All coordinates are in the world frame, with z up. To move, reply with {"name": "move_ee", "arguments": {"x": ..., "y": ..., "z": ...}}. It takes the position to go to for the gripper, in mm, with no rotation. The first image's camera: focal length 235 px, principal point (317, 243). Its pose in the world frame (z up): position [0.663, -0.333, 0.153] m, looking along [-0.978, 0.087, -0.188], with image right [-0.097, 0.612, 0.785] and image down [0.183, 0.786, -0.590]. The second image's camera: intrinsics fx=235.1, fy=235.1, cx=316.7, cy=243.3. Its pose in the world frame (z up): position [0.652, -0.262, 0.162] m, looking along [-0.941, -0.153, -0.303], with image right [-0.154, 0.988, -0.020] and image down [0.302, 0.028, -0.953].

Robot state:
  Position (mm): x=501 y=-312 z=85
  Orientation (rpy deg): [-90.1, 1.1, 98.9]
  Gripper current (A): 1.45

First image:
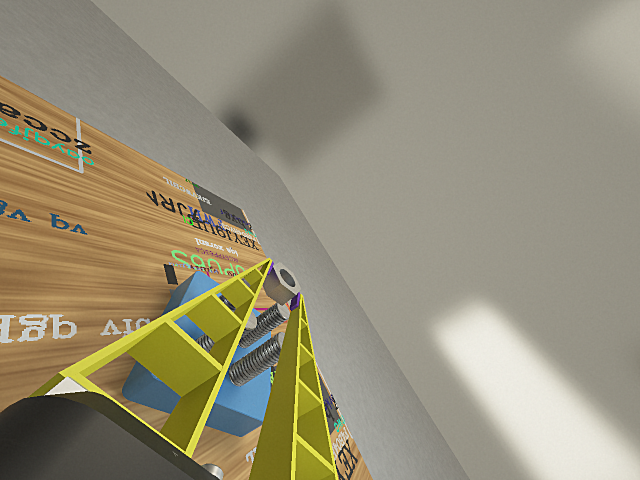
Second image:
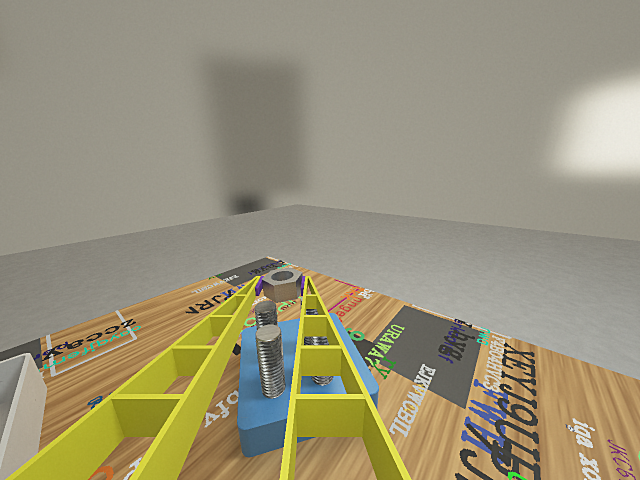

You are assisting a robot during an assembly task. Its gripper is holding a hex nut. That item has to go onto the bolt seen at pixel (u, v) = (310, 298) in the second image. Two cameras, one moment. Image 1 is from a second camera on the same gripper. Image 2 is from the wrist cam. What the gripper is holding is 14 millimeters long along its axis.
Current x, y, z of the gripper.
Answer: x=501 y=-312 z=85
